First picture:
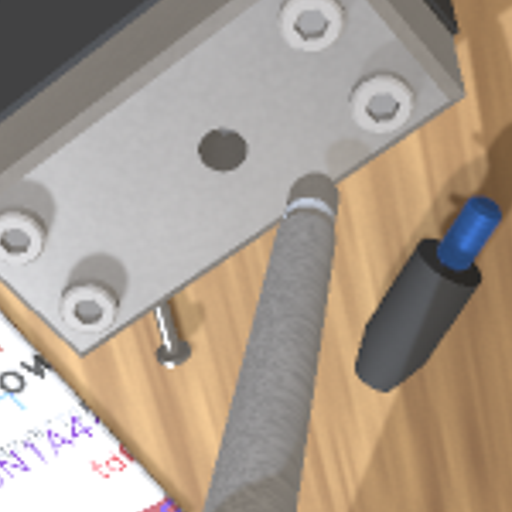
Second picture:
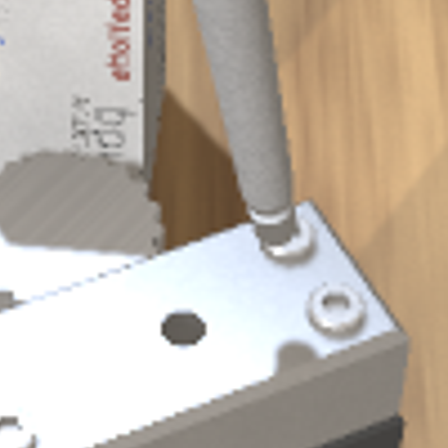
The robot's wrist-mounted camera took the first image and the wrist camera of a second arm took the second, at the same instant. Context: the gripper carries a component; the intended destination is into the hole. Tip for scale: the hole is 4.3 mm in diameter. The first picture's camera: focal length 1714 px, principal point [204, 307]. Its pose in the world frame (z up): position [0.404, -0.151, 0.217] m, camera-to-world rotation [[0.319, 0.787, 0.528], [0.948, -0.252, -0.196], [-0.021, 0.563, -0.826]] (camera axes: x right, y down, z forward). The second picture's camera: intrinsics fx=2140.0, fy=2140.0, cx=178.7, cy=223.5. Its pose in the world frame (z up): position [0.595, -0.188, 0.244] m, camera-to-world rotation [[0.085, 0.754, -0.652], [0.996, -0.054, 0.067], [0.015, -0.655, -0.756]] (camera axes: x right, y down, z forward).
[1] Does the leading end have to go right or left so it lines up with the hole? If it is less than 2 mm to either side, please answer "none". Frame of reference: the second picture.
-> Left

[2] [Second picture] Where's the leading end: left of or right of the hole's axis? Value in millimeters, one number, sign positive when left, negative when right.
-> -8.1

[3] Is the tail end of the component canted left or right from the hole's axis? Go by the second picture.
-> Left

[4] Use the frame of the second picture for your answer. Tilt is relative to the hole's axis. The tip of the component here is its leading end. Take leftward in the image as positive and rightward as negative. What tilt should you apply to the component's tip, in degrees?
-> 9°

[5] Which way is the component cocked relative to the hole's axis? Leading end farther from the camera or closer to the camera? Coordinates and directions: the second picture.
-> Farther

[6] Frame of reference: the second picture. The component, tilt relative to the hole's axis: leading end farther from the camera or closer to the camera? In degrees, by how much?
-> Farther, 4°

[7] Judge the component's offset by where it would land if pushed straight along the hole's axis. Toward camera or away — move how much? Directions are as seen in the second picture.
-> 1.9 mm toward the camera.
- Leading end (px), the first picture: [316, 185]
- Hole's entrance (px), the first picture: [222, 150]
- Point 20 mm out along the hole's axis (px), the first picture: [219, 276]
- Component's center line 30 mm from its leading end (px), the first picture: [263, 448]
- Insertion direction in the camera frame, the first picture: [0.02, -0.56, 0.83]
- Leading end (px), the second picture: [277, 235]
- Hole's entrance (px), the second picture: [183, 328]
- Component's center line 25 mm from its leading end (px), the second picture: [240, 52]
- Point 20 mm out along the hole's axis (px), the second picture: [187, 185]
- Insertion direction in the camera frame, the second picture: [-0.02, 0.65, 0.76]
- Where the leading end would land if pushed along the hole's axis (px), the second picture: [271, 317]
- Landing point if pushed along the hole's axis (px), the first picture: [312, 116]
